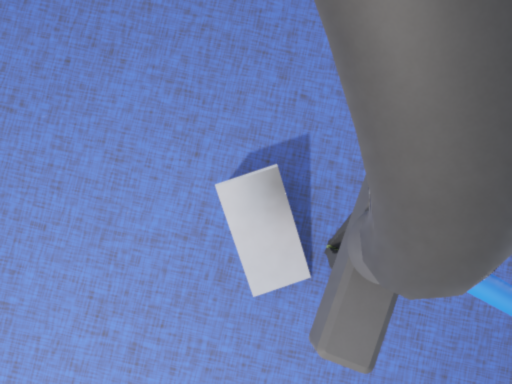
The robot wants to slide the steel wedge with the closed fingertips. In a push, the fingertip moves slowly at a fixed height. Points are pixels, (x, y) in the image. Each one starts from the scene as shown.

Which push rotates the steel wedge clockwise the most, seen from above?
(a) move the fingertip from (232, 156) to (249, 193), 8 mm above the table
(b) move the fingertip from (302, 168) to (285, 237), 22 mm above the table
(b)

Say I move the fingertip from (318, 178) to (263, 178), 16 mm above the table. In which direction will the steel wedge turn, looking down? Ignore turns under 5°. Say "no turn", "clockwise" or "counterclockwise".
counterclockwise

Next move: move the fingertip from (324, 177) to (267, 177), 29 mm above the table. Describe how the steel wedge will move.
It slides, and turns counterclockwise by about 20° (seen from above).

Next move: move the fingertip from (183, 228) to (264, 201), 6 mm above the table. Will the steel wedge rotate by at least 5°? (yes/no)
yes

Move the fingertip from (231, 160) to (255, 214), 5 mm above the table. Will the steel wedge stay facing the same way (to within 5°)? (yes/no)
yes

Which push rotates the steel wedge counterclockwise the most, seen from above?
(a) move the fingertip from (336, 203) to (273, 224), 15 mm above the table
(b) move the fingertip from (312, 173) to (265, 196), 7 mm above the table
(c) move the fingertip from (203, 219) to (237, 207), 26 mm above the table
(b)

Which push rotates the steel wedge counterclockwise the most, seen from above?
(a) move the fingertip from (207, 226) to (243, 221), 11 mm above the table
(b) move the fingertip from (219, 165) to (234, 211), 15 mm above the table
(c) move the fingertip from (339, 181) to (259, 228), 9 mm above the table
(b)

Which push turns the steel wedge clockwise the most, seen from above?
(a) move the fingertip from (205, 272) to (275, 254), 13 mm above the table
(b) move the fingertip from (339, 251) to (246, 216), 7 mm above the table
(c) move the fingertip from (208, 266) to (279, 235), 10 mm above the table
(b)
